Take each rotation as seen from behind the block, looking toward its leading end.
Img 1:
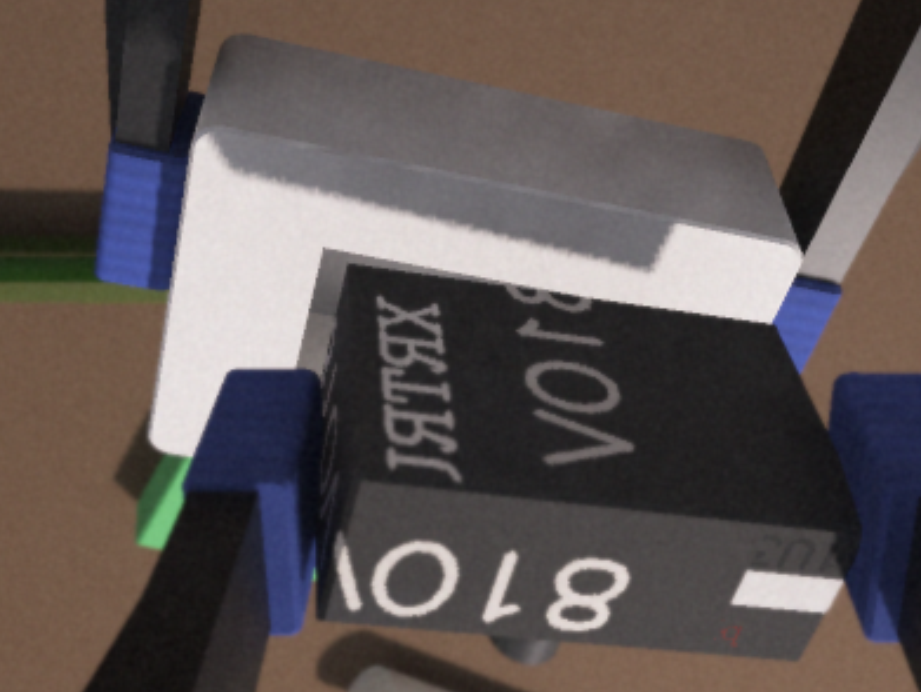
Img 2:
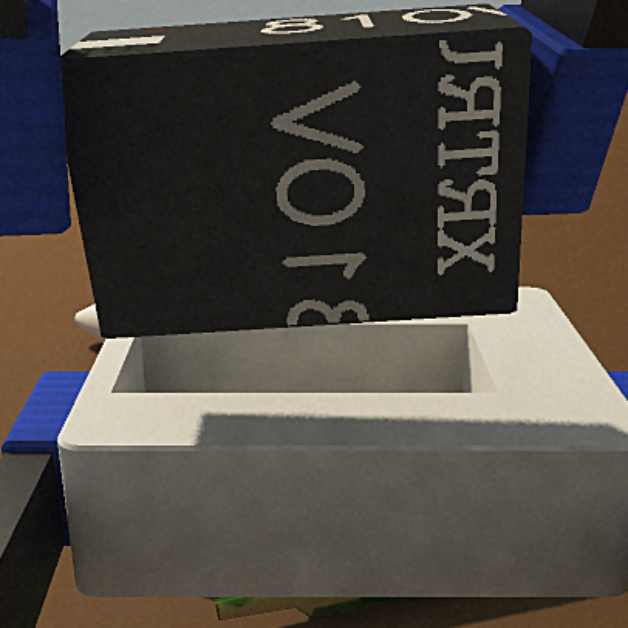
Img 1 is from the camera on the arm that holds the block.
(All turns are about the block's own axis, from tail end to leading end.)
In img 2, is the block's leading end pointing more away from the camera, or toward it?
Away
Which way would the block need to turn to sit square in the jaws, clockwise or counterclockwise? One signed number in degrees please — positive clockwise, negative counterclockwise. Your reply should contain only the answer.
-14
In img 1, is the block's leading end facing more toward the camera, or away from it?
Away
